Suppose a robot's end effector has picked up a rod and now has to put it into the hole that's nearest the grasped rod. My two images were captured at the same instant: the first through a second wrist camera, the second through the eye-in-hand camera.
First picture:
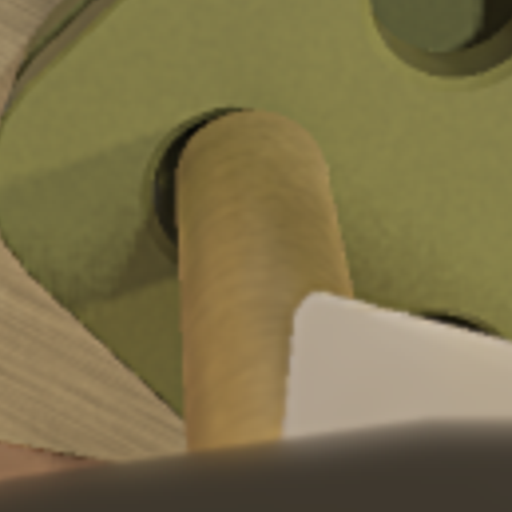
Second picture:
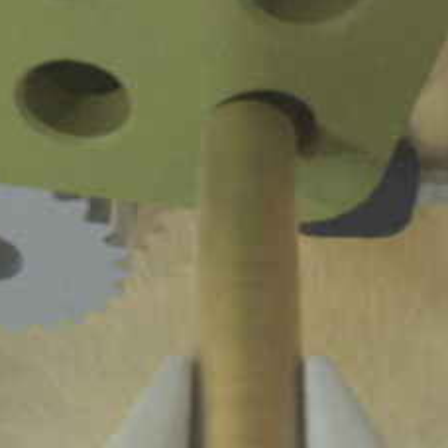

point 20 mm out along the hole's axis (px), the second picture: (259,282)
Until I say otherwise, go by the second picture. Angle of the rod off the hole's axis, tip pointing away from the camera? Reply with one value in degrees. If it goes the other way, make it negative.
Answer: 5
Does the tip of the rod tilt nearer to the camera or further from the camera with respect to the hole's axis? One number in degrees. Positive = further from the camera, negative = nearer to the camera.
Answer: 5
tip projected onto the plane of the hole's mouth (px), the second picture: (247,132)
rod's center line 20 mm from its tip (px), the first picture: (268,317)
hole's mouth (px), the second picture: (264,133)
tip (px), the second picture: (247,137)
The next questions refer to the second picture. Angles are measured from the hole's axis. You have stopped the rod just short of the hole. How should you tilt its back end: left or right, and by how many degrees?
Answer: Left, 2°
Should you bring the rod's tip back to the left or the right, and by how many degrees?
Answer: The right, 2°
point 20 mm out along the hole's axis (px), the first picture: (235,313)
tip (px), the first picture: (251,180)
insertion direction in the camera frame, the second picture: [0.04, -0.90, 0.43]
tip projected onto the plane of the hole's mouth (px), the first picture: (251,177)
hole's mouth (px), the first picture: (235,197)
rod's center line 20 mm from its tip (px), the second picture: (247,278)
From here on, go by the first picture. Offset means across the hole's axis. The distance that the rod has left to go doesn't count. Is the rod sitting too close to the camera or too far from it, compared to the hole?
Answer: Too close
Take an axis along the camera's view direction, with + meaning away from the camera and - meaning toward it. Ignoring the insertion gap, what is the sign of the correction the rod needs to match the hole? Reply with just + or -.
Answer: +
